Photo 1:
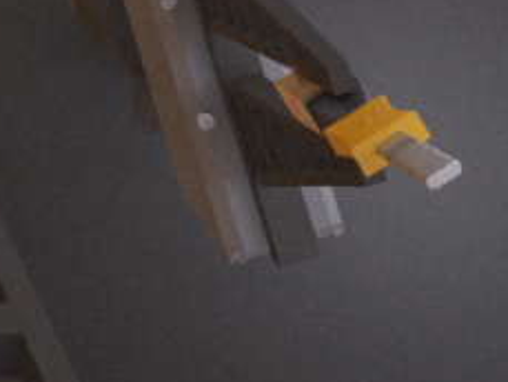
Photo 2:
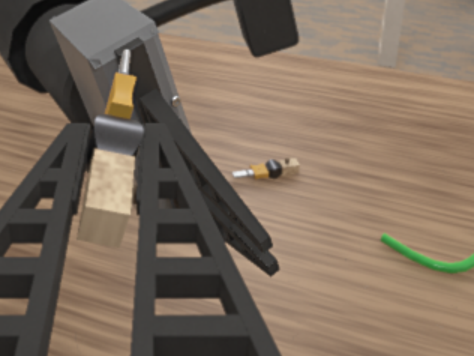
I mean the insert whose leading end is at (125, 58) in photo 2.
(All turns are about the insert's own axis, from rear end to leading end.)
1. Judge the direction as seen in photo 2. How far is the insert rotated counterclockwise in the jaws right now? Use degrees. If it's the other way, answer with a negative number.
-15
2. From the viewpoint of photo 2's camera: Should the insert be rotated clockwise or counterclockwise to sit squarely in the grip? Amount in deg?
15 degrees counterclockwise
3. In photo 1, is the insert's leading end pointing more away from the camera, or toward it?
toward
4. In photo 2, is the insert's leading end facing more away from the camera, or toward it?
away
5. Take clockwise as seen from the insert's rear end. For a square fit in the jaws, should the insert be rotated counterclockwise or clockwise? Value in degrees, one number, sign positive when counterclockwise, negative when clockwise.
15
